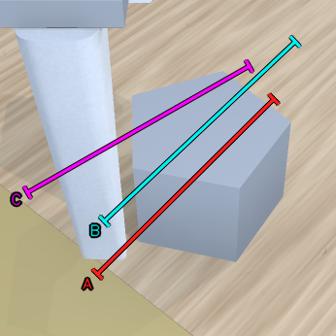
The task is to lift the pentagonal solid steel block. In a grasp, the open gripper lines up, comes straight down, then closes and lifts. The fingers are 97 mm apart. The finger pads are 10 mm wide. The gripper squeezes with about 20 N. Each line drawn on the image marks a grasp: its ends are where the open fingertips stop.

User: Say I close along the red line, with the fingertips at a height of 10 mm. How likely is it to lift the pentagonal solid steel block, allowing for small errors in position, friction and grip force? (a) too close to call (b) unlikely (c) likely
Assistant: c
